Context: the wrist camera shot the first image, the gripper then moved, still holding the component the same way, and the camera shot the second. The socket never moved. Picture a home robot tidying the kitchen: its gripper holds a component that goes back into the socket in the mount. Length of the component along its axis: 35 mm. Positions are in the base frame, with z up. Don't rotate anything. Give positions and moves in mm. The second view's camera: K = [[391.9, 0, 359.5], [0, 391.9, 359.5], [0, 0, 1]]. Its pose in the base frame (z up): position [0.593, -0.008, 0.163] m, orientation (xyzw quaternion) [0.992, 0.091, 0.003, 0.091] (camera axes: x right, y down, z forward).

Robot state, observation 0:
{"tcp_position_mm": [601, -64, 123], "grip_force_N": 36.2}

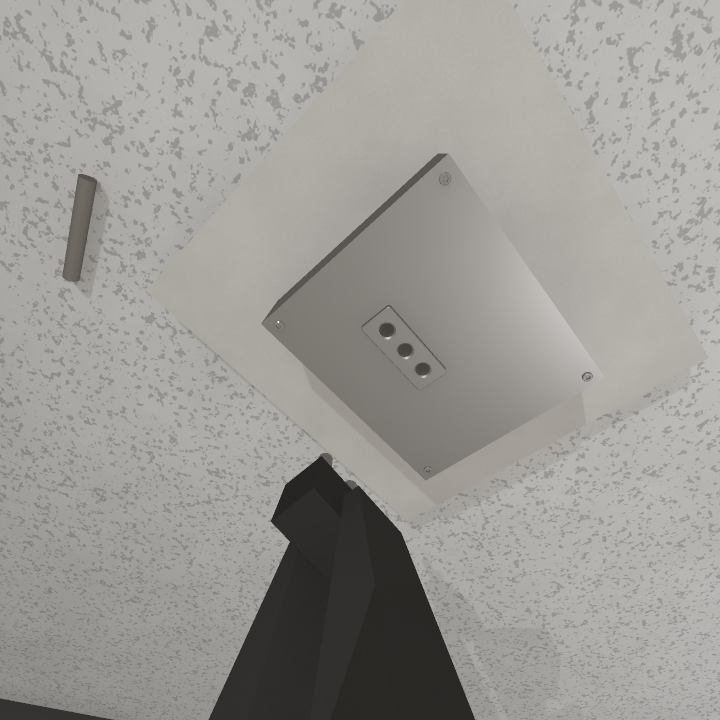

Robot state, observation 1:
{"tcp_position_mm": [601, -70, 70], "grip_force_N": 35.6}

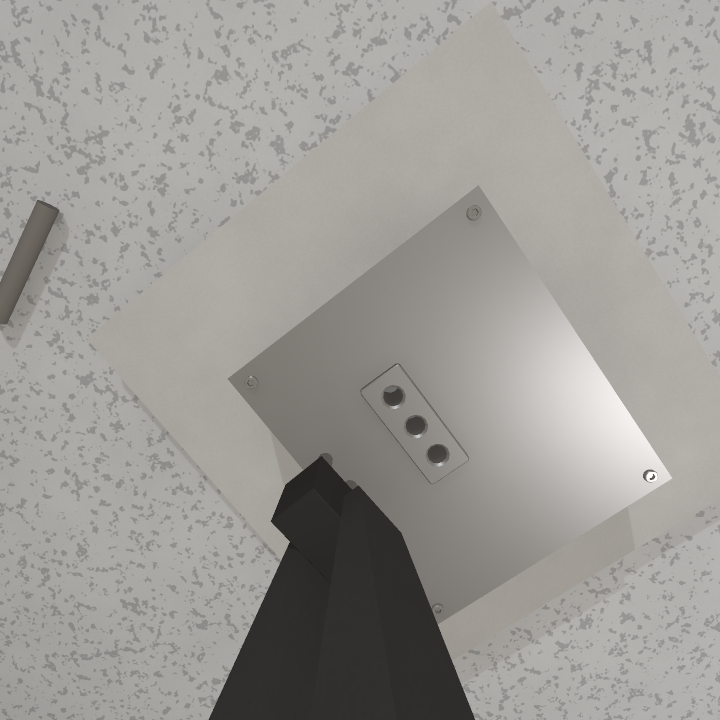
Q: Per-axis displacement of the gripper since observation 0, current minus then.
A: [0, -6, -53]
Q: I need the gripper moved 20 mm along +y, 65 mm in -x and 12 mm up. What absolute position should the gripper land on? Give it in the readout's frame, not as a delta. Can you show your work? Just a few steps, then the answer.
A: Now at [601, -70, 70]
Move by [-65, 20, 12]
x: 601 - 65 = 536
y: -70 + 20 = -50
z: 70 + 12 = 82
So: [536, -50, 82]
